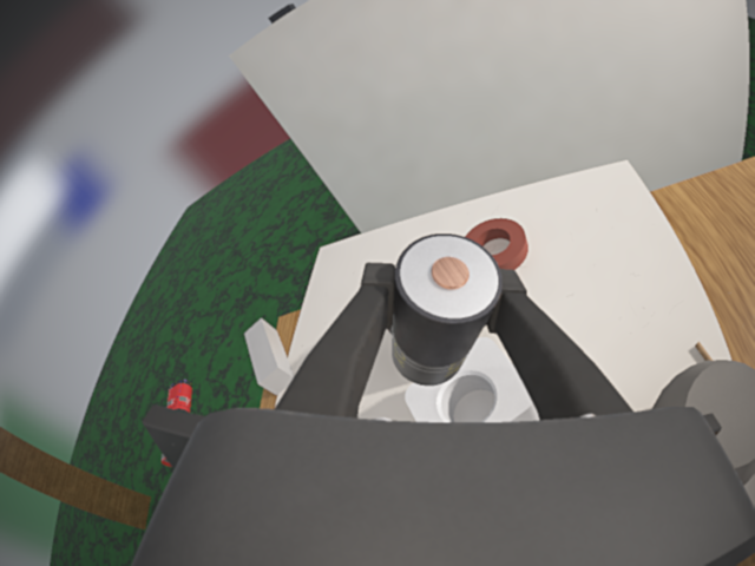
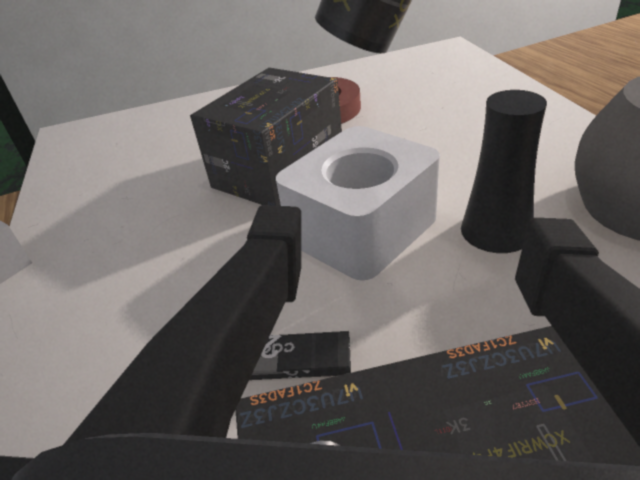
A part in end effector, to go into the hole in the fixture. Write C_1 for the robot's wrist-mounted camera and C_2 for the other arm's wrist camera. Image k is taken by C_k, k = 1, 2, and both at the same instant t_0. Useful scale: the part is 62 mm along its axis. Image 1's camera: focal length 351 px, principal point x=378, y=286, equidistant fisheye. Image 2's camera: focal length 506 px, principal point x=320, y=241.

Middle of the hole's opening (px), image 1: x=466, y=399
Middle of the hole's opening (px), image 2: x=359, y=167
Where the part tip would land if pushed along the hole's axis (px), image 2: x=359, y=166
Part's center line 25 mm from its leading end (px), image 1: x=435, y=327
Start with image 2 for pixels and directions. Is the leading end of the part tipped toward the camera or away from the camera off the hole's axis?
Toward
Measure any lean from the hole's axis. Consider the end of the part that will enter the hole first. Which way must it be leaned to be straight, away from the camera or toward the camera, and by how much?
Away from the camera, 3°
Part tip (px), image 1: x=428, y=351
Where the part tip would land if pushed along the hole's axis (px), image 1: x=466, y=399
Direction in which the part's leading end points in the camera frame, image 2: [-0.38, 0.73, 0.56]
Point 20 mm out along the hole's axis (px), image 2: x=357, y=130
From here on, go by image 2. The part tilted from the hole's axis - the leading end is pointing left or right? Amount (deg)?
28° left
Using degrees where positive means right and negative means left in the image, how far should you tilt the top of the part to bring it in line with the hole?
-28°
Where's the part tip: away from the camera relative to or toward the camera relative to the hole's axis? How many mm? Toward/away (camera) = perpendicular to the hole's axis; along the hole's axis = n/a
0 mm
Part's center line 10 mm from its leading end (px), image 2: x=361, y=10
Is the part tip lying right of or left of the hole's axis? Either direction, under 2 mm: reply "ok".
ok
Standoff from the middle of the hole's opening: 64 mm
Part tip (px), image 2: x=351, y=34
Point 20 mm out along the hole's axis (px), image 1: x=456, y=387
